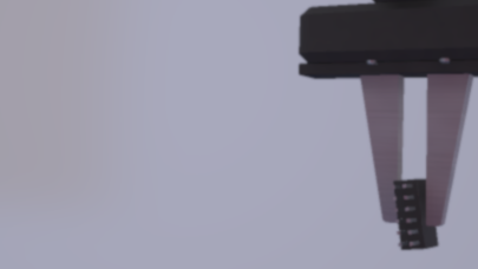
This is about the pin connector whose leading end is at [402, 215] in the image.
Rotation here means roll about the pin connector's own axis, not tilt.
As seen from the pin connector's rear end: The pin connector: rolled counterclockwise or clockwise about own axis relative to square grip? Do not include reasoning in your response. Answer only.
clockwise

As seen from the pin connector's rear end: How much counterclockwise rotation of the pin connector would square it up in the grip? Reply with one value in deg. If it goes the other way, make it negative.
+7.9

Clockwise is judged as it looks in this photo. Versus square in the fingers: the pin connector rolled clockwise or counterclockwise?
counterclockwise
